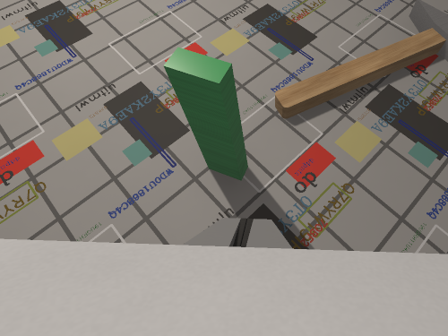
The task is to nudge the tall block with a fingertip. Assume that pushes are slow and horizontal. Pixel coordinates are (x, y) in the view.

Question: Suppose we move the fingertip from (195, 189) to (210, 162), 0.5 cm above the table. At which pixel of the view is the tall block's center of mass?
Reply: (217, 129)

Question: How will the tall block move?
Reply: It slides, and turns clockwise by about 25° (seen from above).
